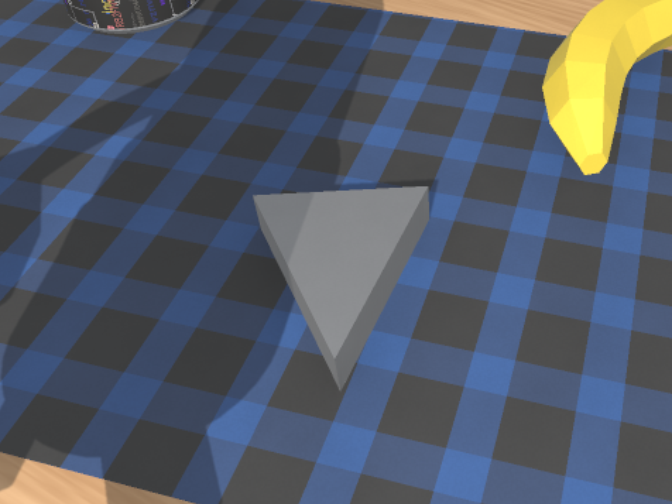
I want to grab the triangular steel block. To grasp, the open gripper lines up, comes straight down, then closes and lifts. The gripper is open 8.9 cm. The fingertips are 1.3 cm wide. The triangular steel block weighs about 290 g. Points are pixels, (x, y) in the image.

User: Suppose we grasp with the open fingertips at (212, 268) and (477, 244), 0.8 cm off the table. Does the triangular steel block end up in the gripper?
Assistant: Yes.
